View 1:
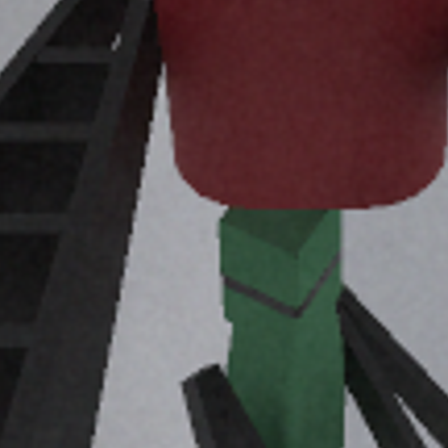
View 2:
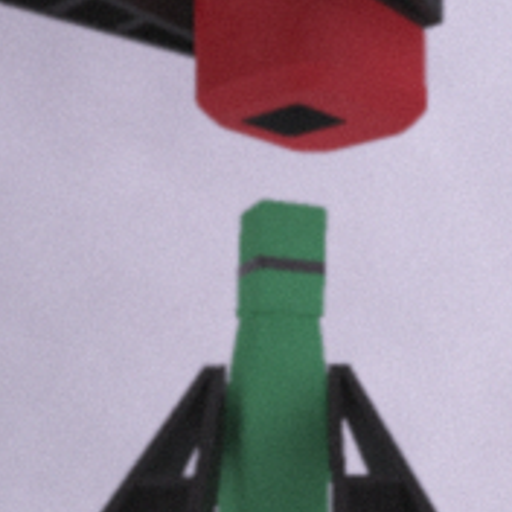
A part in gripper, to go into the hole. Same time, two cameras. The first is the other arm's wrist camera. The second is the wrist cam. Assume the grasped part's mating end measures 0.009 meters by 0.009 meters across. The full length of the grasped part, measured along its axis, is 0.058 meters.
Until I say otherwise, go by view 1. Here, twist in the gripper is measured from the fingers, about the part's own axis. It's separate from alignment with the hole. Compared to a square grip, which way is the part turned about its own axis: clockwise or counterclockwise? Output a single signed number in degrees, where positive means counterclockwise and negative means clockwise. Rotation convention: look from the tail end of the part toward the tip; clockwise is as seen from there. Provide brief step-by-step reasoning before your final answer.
Across its tip, its midline runs from (243, 189) to (319, 223)
Square in the fingers, that would run from (254, 180) to (307, 234)
So it's rolled about 22° clockwise
Answer: -22
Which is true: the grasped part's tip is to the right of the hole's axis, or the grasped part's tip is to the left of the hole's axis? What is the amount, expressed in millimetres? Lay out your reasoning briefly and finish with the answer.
Tip at (280, 206), hole at (303, 129)
Gap along the axis ≈ 11.1 mm
Pushed straight in, it lands at (276, 125)
Its miss has a component of 26.7 px left
Scale that way ≈ 11.02 px/mm
Offset = 26.7 / 11.02 = 2.4 mm
Answer: 2.4 mm left
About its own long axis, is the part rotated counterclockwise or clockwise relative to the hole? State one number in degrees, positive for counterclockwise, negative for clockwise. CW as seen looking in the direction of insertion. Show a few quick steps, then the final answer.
Across its tip, its midline runs from (243, 189) to (319, 223)
Matched to the hole, that would run from (236, 206) to (325, 207)
So it's rolled about 28° counterclockwise
Answer: 28
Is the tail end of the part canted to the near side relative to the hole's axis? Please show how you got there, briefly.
Tip at (280, 206)
30 mm back along its center line: (285, 401)
If it were straight, that would be at (290, 389)
The difference has a component of 11.4 px to the near side
At about 8.52 px/mm, that's 11.4 / 8.52 = 1.3 mm
Its tail end leans asin(1.3 / 30) = 2° that way, so its tip points to the far side
Answer: yes
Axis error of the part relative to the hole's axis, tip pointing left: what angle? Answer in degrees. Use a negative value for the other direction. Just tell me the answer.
-1
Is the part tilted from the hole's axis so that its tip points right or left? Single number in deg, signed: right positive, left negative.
1
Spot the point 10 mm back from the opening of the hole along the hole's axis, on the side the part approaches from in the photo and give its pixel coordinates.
(305, 202)
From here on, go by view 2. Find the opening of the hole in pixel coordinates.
(294, 121)
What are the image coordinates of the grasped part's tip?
(282, 210)
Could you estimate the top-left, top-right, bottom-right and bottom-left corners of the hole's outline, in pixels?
(237, 120), (298, 102), (350, 122), (289, 138)
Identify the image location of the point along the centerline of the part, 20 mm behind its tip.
(277, 364)
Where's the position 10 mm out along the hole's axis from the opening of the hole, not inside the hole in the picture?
(294, 197)
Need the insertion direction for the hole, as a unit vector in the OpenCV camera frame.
[-0.01, -0.99, 0.10]
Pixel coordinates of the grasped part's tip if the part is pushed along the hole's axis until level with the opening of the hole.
(281, 126)
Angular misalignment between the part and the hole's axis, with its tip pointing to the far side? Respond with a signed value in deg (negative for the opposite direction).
1
